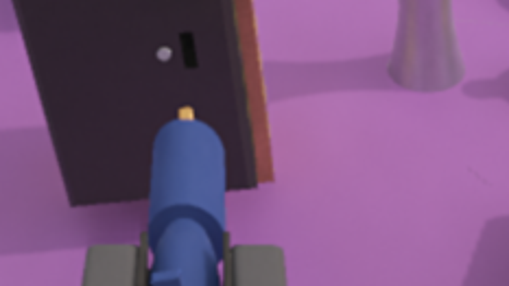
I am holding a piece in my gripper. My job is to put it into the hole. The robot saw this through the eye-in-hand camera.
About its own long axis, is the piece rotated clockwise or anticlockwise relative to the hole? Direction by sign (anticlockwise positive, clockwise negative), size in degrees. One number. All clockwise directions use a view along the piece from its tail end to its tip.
3
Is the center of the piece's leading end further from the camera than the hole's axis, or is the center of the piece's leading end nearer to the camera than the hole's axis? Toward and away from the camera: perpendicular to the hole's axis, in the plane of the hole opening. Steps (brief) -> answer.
Tip at (189, 124), hole at (188, 50)
Gap along the axis ≈ 16.8 mm
Pushed straight in, it lands at (191, 55)
Its miss has a component of 4.5 px further from the camera
Scale that way ≈ 5.2 px/mm
Offset = 4.5 / 5.2 = 0.9 mm
Answer: Further
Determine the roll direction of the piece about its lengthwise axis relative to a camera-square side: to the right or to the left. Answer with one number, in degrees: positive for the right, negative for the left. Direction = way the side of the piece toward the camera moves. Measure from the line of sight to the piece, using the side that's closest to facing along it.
-12
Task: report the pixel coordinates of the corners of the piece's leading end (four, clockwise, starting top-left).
(180, 108), (190, 106), (198, 140), (189, 142)
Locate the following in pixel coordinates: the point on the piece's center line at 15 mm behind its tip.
(187, 202)
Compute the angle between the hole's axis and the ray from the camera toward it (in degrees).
35
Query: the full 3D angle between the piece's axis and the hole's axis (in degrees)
0
